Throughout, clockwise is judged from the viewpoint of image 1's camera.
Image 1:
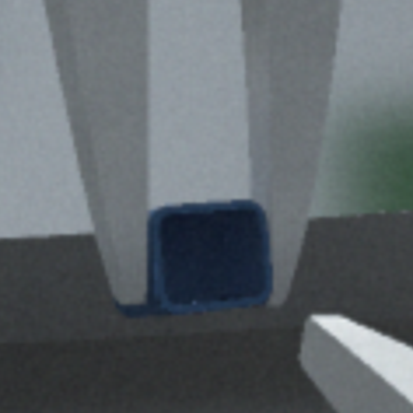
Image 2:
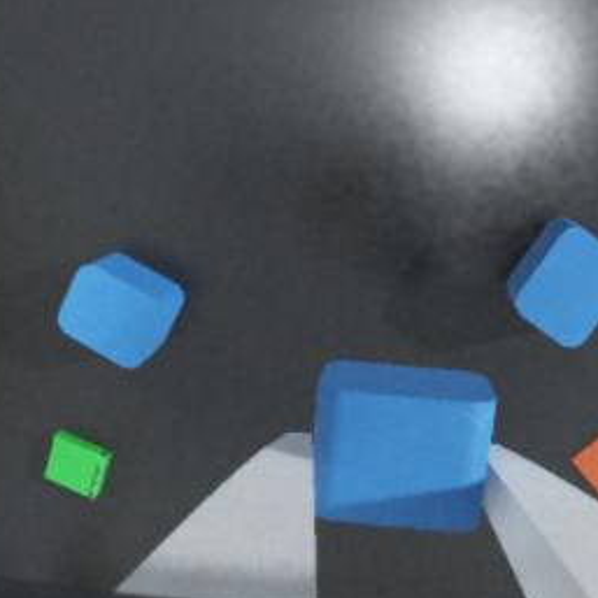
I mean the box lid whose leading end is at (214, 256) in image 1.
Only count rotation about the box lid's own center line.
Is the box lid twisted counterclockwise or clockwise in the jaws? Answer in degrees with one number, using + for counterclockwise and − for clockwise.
7
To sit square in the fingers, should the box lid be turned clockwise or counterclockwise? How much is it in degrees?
7° clockwise
